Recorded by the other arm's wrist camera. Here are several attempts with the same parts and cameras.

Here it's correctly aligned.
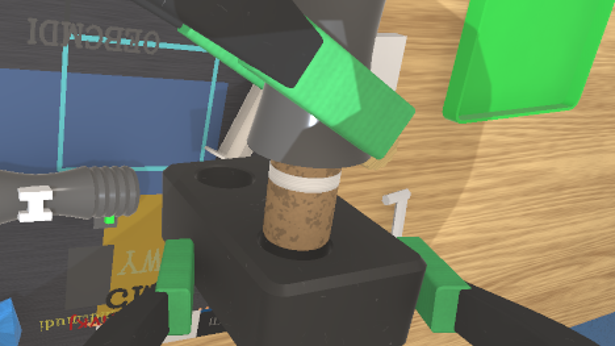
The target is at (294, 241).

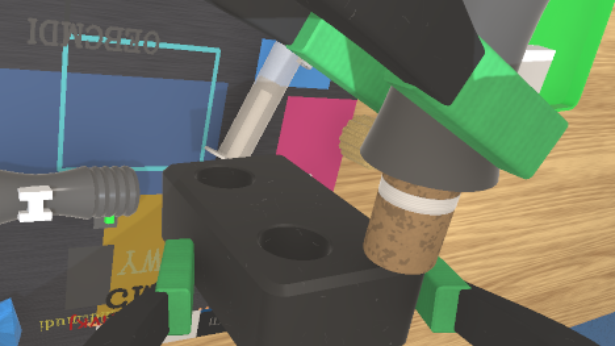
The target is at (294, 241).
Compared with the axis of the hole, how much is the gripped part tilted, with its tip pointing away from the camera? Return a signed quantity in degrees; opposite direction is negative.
1
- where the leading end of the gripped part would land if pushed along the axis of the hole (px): (394, 268)
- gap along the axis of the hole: 3 mm

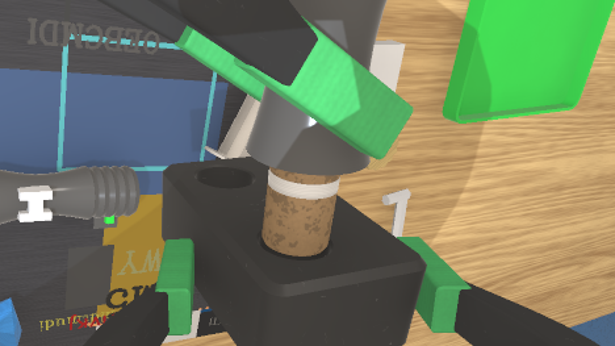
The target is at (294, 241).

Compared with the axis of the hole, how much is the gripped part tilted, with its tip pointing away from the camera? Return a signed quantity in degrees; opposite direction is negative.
0
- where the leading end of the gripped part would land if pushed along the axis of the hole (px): (294, 241)
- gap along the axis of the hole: 0 mm
